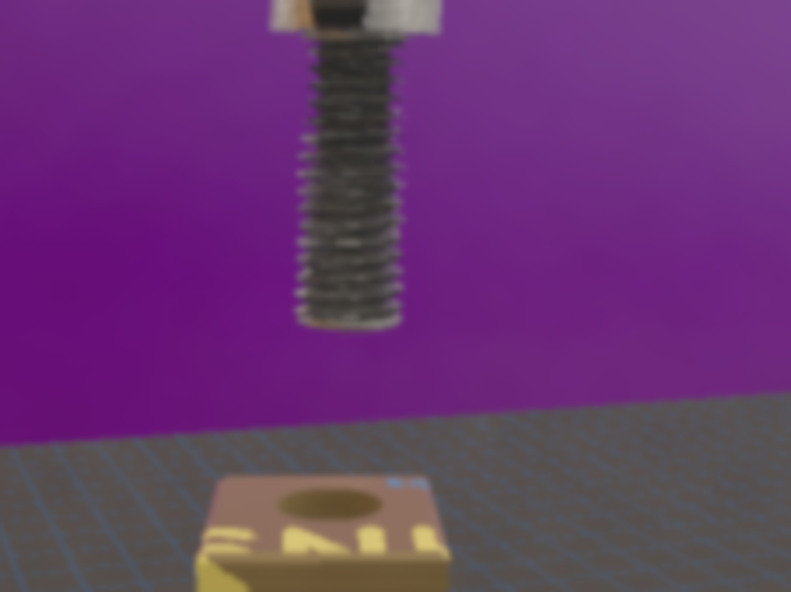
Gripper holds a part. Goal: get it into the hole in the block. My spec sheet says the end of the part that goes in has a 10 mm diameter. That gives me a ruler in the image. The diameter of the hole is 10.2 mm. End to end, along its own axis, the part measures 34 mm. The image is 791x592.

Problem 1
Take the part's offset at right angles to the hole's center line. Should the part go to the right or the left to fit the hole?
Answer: It should go to the left.
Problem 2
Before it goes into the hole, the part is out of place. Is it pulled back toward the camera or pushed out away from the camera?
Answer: Pulled back
